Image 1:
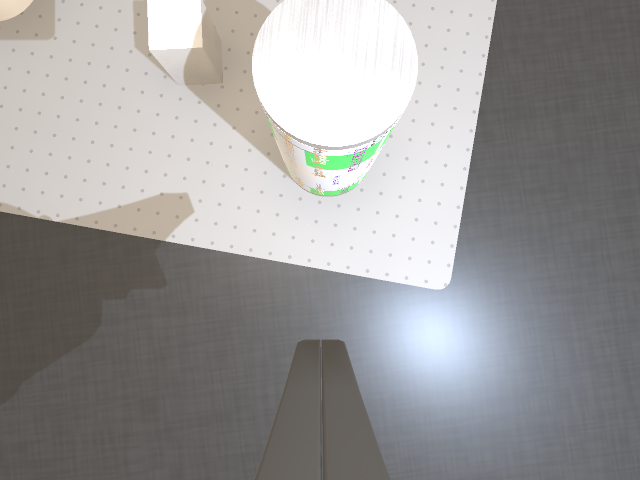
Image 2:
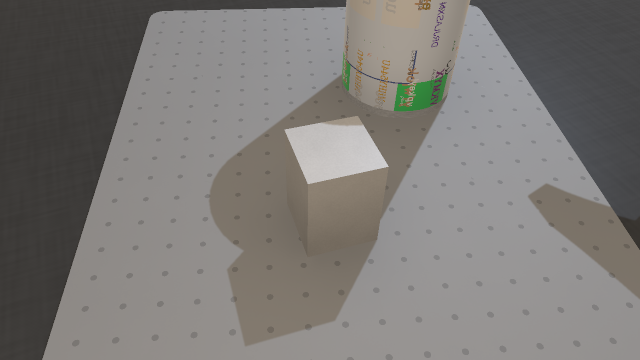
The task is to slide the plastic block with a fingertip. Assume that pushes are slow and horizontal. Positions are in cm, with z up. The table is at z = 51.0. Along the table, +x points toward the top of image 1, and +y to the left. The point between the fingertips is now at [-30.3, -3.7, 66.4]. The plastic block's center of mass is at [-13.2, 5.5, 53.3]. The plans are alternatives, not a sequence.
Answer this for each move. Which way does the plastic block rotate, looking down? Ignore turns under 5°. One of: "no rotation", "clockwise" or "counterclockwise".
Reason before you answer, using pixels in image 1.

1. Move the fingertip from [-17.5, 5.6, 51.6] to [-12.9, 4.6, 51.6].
Center of mass: [188, 45]
Path: [194, 116] to [208, 54]
Looking along the push, its line passes 0.8 cm right of the center of mass.
Pushing on the right turns it counterclockwise.
Answer: counterclockwise

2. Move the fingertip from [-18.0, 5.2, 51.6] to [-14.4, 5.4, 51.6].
Center of mass: [188, 45]
Path: [199, 122] to [197, 74]
The line of the push goes through the center of mass.
That leaves almost no lever to turn it.
Answer: no rotation

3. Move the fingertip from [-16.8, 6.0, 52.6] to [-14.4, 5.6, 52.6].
Center of mass: [188, 45]
Path: [184, 100] to [189, 67]
The line of the push goes through the center of mass.
That leaves almost no lever to turn it.
Answer: no rotation

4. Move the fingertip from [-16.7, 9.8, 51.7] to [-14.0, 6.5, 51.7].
Center of mass: [188, 45]
Path: [137, 104] to [183, 68]
The line of the push goes through the center of mass.
The fingertip meets that side 36° from head-on, so it slides along it, and the force ends up right of the center of mass.
That turns it counterclockwise.
Answer: counterclockwise
